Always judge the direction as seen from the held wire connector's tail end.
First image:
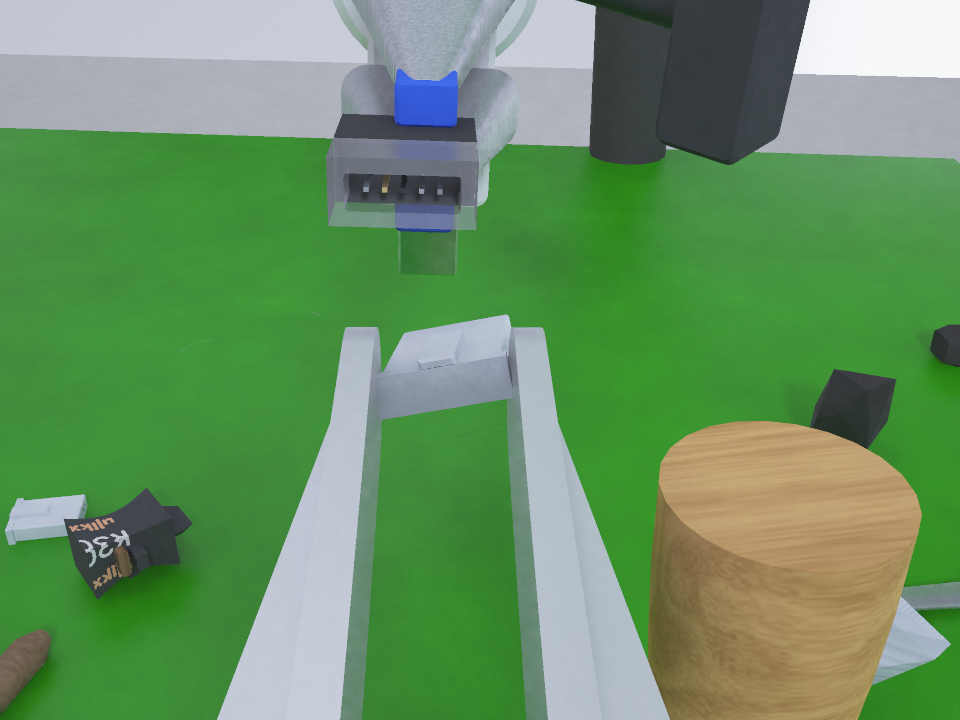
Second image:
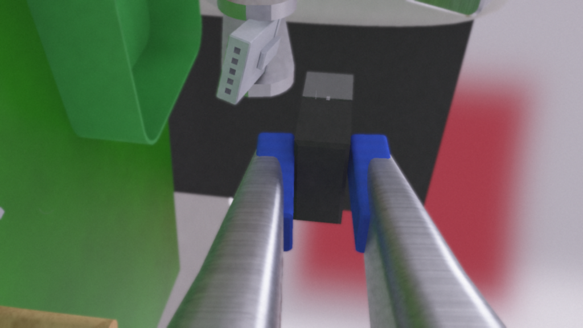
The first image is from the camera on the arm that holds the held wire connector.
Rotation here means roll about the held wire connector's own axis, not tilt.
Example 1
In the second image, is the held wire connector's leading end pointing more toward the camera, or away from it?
toward
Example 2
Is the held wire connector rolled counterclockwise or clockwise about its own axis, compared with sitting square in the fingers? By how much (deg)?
12.3° counterclockwise
